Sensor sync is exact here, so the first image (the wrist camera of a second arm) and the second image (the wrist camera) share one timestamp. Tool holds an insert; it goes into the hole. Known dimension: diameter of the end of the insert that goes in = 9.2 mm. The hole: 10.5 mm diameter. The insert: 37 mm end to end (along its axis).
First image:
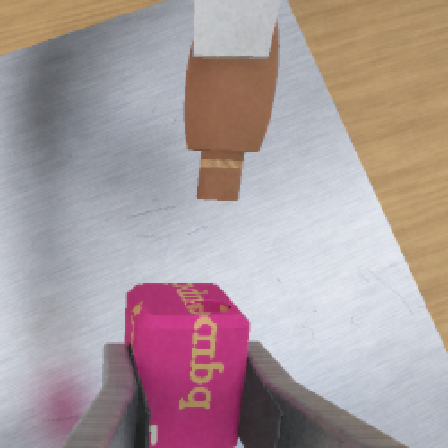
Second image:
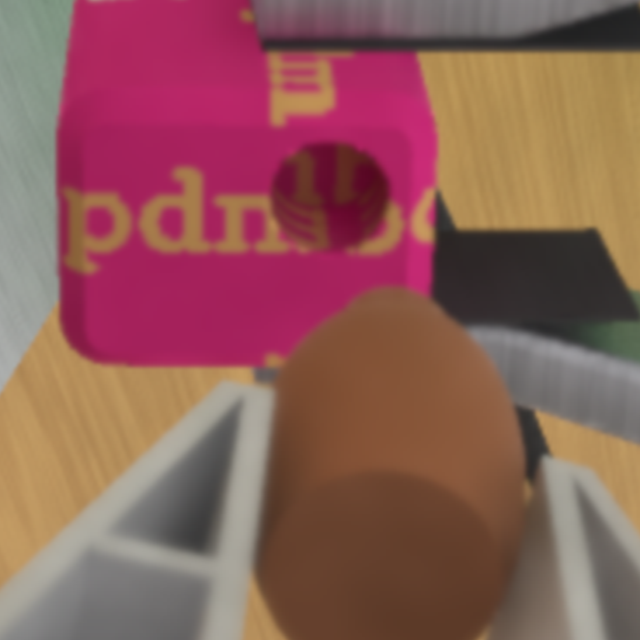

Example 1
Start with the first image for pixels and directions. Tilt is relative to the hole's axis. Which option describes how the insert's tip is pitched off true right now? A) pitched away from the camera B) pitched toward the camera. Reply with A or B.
B
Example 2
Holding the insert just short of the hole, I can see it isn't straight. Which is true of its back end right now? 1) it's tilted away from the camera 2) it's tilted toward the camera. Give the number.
1
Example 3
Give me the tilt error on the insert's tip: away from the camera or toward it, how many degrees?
Toward the camera, 6.3°
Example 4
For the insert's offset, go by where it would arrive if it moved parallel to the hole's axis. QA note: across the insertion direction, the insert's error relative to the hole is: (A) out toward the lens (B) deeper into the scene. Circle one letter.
A
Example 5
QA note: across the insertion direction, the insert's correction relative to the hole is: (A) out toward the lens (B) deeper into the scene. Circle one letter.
B
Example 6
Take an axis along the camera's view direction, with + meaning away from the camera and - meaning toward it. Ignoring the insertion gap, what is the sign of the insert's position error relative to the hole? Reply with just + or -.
-
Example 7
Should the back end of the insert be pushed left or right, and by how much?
Left, 1.7°
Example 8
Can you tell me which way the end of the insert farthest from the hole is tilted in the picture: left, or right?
Right
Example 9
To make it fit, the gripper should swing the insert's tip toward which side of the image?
Right
